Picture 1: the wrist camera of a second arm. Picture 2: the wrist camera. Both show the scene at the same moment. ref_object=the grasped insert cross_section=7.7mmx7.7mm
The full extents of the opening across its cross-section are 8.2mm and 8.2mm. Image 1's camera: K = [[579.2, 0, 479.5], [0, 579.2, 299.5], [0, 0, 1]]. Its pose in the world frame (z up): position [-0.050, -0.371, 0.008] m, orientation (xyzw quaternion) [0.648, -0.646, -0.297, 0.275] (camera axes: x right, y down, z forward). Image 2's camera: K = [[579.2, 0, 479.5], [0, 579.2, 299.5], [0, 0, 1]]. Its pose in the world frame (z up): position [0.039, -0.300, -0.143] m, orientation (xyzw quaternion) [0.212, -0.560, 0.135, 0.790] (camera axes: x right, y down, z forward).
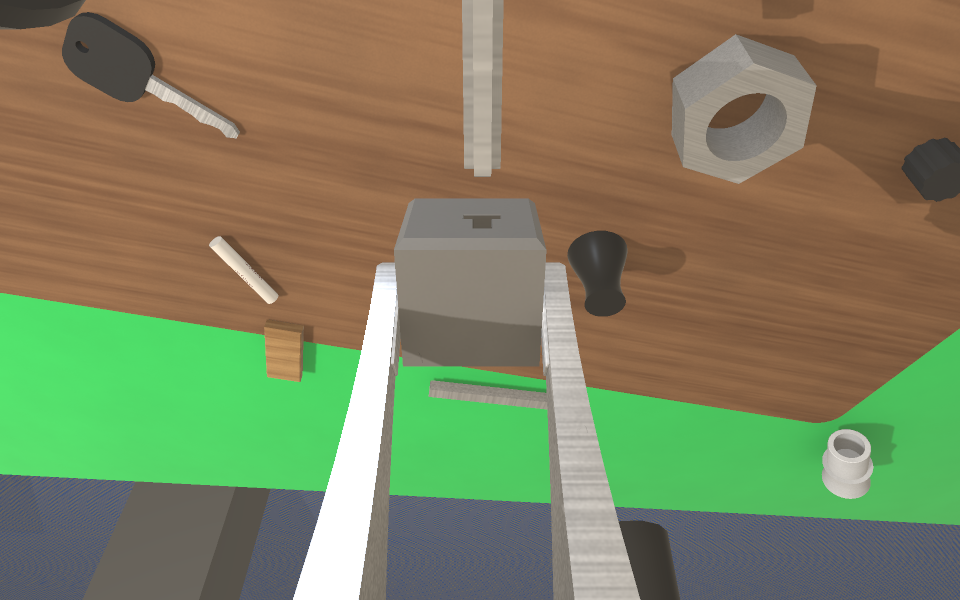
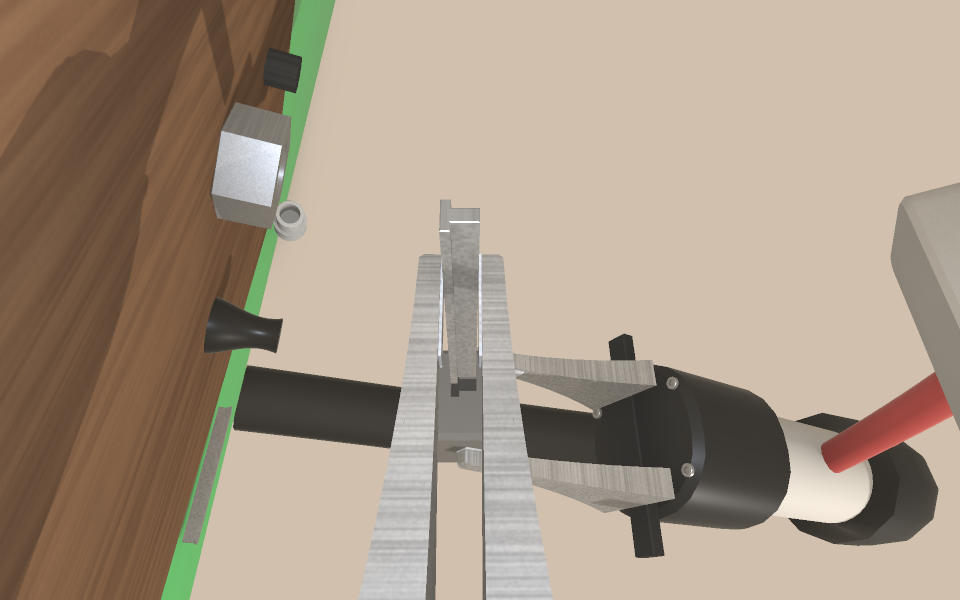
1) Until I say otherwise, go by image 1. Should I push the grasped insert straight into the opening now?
Yes. It's lined up and straight, so push it straight in.
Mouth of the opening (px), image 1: (482, 221)
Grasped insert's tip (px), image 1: (482, 171)
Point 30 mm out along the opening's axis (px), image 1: (482, 75)
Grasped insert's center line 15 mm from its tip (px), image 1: (482, 96)
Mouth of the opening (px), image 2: (463, 384)
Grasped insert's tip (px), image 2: (463, 371)
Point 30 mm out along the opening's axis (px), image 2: (462, 346)
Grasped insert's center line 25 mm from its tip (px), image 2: (462, 337)
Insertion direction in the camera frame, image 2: [-0.02, 0.49, 0.87]
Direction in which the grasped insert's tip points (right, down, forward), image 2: [-0.02, 0.49, 0.87]
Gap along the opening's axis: 10.9 mm
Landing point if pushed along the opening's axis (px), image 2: (463, 384)
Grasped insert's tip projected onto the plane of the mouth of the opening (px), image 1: (482, 221)
